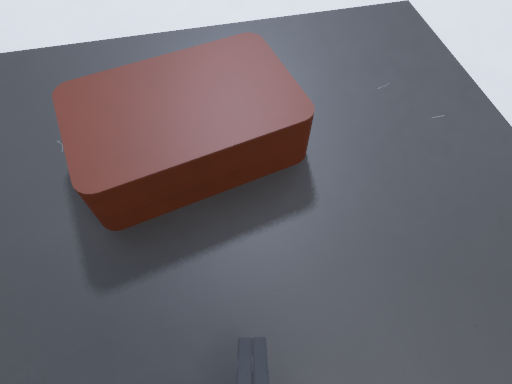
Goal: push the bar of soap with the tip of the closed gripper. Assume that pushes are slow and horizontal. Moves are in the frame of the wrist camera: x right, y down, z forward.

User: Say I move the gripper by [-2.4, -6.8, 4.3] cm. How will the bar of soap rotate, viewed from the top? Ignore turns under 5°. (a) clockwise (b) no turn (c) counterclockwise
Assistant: b

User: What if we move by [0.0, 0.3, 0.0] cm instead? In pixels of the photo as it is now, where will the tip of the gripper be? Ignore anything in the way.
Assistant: [252, 372]

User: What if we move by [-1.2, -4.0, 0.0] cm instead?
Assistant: [209, 218]

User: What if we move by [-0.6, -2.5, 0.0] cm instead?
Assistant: [230, 270]
